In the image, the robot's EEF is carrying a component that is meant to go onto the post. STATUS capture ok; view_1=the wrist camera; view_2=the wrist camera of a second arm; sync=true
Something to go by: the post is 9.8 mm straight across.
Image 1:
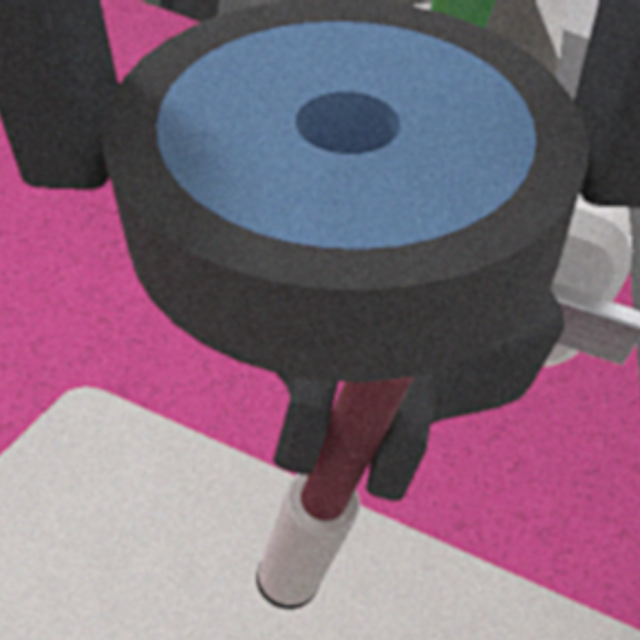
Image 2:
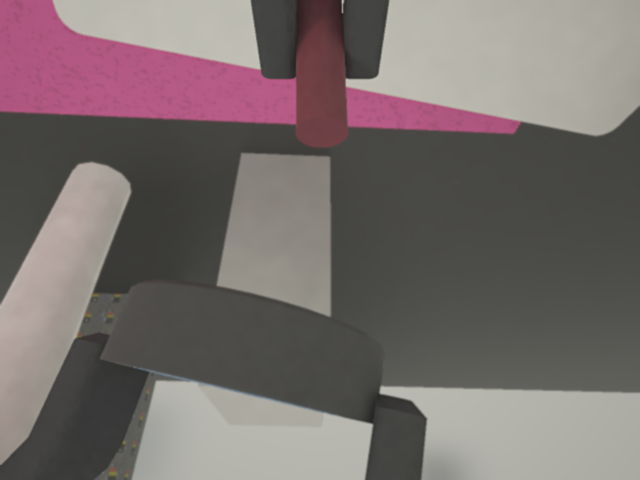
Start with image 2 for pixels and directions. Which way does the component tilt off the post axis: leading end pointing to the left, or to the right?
Right

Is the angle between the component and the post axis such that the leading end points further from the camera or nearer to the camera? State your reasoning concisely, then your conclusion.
If it were straight, the component would be seen about 83° from end-on
It's seen about 80° from end-on
Its rear end leans 83 - 80 = 3° nearer to the camera, so its leading end points further from the camera
Answer: Further

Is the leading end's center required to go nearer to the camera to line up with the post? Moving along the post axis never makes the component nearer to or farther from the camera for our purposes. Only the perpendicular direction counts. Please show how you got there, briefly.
Image 2: leading end at (260, 325), post at (322, 132)
Image 1: leading end at (346, 226), post at (388, 355)
Let g be the gap along the axis, d the offset away from image 2's camera, and s the offset to the right in image 2
s ≈ -11.1 mm
In image 2 it looks 34.5 mm out along the axis: 0.82 g + 0.57 d + 0.05 s = 34.5
In image 1 it looks 10.7 mm out along the axis: 0.64 g - 0.77 d + 0.06 s = 10.7
Solving: g = 33.6 mm, d = 13.2 mm
Answer: Yes
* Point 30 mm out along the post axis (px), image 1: (454, 210)
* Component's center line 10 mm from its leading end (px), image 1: (347, 142)
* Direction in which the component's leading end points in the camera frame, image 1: [-0.04, 0.53, 0.85]
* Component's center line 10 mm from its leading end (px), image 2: (245, 380)
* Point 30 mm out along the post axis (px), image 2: (325, 290)
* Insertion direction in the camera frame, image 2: [-0.02, -0.94, 0.34]
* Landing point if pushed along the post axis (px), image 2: (266, 167)
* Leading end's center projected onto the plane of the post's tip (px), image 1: (294, 395)
